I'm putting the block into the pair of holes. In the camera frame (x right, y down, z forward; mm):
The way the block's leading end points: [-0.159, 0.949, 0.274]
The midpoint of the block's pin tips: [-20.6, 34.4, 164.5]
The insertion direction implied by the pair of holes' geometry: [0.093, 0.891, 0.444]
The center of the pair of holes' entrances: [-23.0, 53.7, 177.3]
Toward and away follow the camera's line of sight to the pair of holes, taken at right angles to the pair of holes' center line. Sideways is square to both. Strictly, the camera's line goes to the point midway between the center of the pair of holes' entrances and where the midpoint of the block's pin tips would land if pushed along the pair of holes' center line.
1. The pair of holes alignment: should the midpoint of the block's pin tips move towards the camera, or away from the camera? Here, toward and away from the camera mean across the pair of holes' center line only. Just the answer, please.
Away
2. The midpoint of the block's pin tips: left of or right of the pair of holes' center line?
Right
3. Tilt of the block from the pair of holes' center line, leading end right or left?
Left
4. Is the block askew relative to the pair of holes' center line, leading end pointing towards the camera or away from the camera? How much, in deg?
Towards, 7 deg
